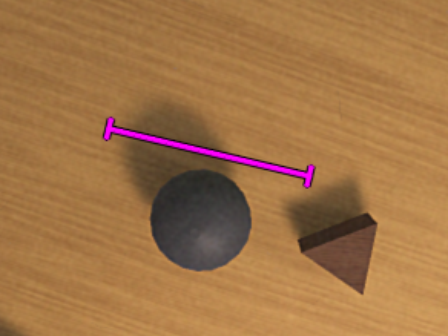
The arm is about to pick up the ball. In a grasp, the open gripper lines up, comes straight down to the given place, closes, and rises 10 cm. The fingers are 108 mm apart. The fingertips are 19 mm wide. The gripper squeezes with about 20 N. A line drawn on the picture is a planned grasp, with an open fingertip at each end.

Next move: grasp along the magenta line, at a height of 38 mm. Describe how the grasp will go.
The fingers miss it, and close on air.
